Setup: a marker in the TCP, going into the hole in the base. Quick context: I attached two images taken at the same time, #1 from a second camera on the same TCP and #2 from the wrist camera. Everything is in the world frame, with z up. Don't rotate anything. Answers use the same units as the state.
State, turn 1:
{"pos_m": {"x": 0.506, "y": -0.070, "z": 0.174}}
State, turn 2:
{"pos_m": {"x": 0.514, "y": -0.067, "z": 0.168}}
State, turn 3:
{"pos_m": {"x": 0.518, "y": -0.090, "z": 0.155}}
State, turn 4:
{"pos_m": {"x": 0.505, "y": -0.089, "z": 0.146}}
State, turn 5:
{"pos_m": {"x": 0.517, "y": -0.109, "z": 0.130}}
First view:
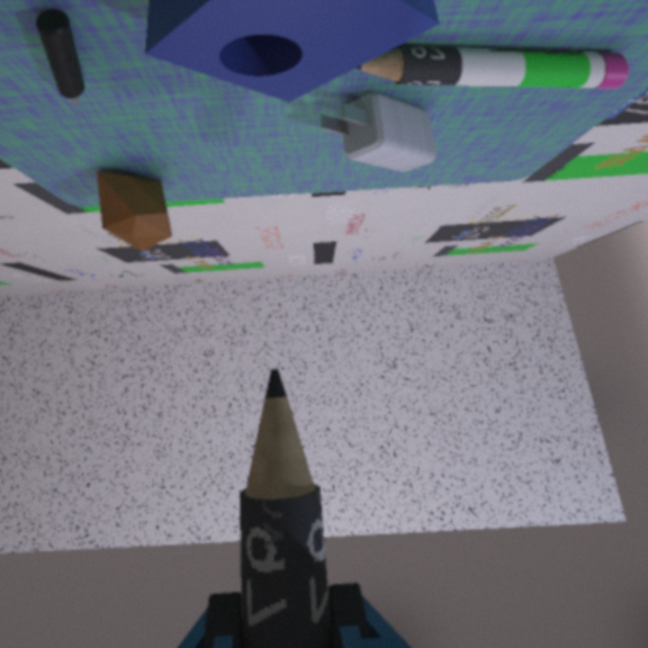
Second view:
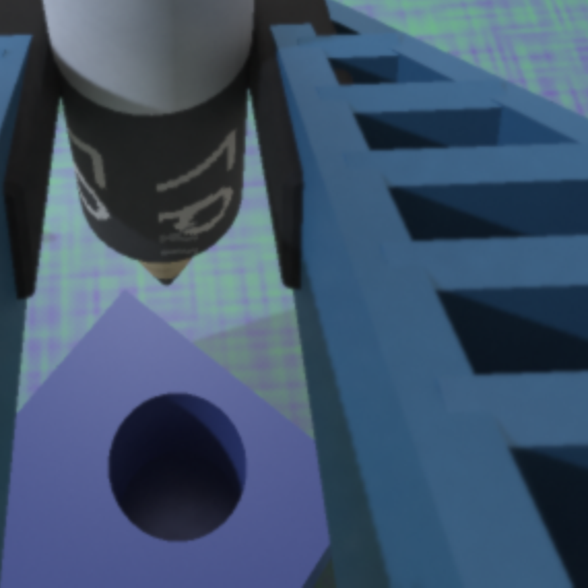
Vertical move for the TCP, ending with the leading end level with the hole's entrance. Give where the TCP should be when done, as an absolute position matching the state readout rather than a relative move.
{"x": 0.517, "y": -0.109, "z": 0.061}

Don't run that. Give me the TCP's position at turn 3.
{"x": 0.518, "y": -0.090, "z": 0.155}

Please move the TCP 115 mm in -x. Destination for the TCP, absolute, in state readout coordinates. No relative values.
{"x": 0.402, "y": -0.109, "z": 0.130}
